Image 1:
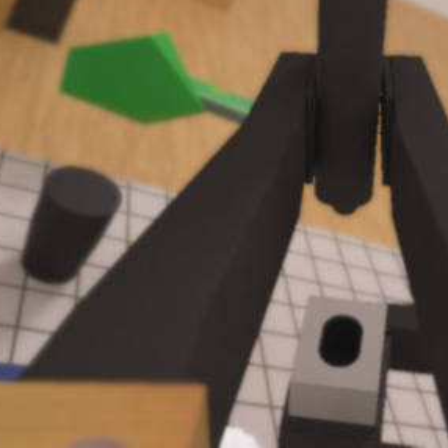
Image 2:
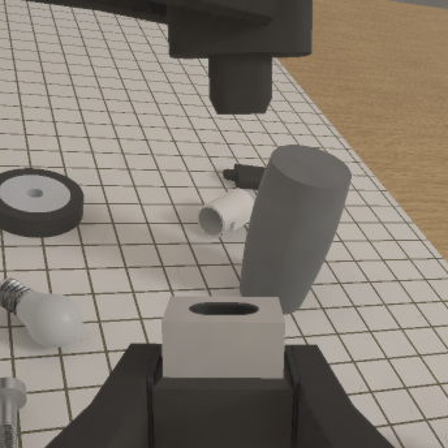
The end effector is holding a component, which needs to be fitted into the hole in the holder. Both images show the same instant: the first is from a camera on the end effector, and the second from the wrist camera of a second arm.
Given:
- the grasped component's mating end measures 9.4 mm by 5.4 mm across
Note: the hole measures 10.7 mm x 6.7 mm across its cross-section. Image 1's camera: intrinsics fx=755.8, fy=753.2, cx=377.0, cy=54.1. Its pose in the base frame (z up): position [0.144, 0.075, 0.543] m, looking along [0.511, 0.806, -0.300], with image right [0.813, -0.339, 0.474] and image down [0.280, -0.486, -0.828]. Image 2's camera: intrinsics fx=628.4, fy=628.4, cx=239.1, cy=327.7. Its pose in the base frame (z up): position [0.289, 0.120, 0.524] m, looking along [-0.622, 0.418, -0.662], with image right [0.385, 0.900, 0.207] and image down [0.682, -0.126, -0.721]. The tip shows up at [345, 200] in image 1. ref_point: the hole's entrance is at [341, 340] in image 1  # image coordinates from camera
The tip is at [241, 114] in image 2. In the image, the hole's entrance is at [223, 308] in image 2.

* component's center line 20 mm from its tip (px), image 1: [350, 98]
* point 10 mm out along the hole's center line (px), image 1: [343, 300]
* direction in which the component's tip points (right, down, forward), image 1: [-0.06, 0.85, 0.52]
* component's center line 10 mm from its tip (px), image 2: [239, 41]
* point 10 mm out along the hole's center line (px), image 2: [224, 248]
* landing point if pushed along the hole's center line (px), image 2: [238, 307]
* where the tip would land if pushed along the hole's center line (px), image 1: [338, 328]
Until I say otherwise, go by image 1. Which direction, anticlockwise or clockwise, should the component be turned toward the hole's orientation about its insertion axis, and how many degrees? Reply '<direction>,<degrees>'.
clockwise,2.7
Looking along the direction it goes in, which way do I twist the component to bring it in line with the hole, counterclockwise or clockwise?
Twist it 2.7° clockwise.
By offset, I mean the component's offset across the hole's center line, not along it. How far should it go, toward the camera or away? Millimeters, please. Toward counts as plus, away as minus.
+2.4 mm
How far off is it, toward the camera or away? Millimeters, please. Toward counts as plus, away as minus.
-2.4 mm
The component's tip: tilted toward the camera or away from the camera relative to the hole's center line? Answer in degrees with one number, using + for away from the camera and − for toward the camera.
1.8
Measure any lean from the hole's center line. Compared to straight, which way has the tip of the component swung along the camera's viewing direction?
Away from the camera
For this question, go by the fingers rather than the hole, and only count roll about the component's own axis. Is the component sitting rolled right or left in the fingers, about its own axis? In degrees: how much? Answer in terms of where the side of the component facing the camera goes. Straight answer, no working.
3.2° left
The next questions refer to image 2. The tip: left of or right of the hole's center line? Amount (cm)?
0.24 cm right
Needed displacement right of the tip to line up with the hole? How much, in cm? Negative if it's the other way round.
-0.24
